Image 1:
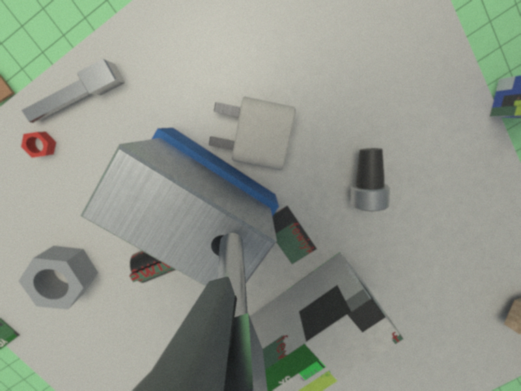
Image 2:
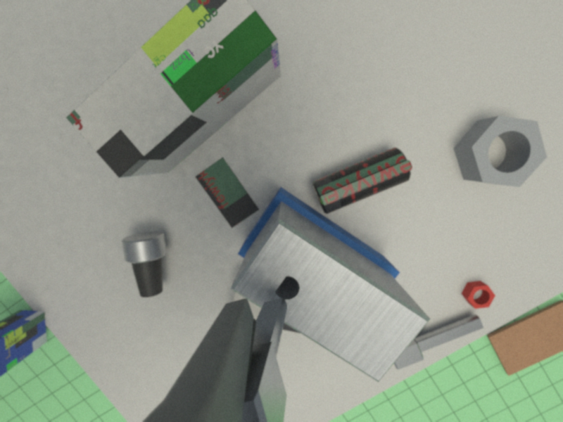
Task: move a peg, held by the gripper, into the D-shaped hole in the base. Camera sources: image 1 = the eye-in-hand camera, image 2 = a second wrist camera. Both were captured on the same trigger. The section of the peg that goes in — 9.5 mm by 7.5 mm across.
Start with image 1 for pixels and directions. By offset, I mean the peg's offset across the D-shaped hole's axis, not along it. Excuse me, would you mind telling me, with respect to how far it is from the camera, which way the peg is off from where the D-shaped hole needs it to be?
Too near the camera
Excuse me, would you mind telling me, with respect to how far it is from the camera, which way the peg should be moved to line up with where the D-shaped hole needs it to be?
Farther from the camera
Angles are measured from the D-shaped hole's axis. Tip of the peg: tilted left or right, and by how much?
Left by 6°
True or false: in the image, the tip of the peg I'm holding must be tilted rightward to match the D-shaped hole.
True
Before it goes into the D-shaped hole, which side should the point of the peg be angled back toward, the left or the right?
It should be angled back toward the right.
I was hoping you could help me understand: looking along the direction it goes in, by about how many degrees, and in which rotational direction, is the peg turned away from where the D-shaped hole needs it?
40° clockwise
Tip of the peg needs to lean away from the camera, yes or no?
Yes
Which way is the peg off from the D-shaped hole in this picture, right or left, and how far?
Right, 3.4 mm
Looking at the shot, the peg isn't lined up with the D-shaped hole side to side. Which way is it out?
Right
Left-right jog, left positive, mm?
3.4 mm
